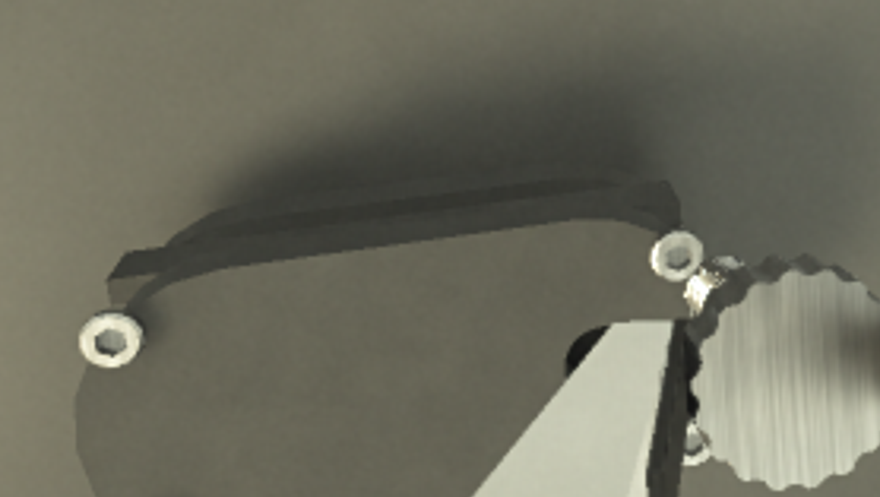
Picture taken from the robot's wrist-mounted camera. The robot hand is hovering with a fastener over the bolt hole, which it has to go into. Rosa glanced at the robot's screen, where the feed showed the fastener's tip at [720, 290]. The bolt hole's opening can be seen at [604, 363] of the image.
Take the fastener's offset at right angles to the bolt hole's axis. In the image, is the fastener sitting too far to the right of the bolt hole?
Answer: Yes

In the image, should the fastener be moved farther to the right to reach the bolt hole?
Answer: No

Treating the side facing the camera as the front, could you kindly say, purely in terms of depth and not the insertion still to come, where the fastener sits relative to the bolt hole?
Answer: In front of it
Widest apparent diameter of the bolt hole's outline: 81 px
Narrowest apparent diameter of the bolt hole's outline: 71 px
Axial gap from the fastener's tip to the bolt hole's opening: 10.8 mm

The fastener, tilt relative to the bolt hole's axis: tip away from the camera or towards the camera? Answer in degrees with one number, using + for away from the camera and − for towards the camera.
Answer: +5

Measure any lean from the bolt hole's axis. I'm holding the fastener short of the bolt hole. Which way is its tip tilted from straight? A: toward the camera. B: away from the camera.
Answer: B
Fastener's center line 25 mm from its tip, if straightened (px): [781, 402]
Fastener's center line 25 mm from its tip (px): [793, 370]
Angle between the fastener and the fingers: 18°
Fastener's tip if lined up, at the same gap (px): [616, 409]
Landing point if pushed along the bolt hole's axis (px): [700, 254]

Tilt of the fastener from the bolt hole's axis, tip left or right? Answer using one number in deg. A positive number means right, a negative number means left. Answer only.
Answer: -4

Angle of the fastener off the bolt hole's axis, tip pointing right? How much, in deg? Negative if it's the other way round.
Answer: -4
